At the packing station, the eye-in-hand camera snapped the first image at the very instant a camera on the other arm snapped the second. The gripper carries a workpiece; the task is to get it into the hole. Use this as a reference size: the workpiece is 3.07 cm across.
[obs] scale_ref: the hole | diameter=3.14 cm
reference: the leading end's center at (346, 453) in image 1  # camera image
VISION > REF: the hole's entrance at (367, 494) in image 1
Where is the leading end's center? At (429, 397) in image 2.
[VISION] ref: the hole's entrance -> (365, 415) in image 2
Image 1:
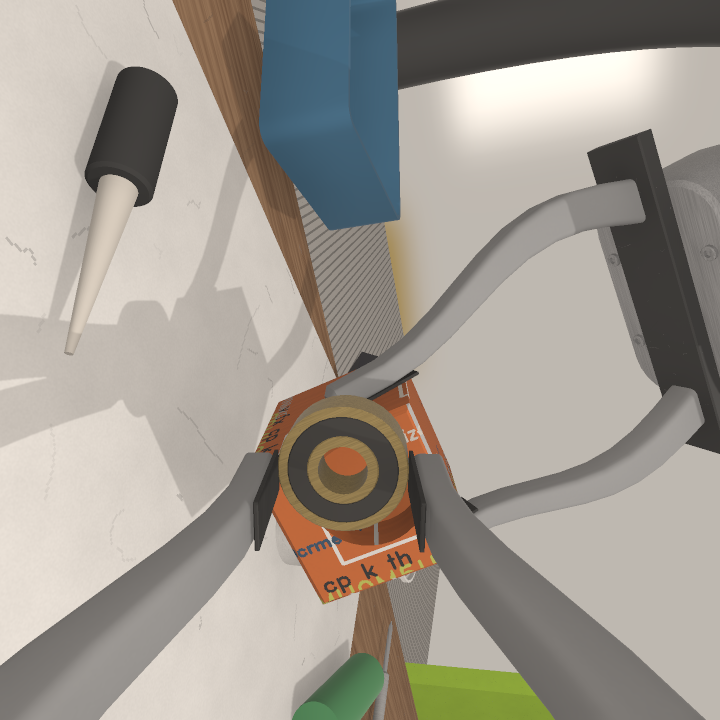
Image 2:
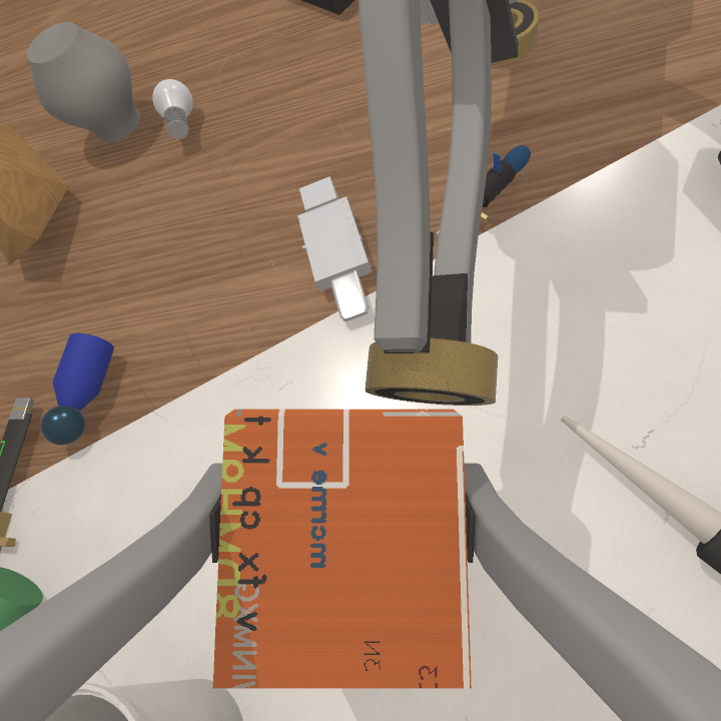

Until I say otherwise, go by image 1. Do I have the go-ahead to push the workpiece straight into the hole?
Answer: No. Swing the workpiece's tail end 3 degrees right and 5 degrees farther from the camera, pivoting on its leading end. Shift the workpiece 6.0 mm right and 13.9 mm farther from the camera. Then push it straight in.
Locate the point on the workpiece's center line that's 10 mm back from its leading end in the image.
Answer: (343, 469)
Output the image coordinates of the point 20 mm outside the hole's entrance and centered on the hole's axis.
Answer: (367, 540)
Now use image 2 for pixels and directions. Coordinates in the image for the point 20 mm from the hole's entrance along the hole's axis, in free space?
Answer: (365, 333)
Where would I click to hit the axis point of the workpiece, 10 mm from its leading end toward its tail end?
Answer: (432, 355)
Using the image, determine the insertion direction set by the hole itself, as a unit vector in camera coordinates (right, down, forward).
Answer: [0.00, 0.99, -0.17]
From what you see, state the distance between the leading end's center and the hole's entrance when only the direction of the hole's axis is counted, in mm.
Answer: 4.3 mm
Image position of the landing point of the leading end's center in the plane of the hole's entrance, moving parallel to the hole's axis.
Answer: (429, 415)
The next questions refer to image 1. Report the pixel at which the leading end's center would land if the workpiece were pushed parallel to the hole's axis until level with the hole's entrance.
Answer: (347, 446)
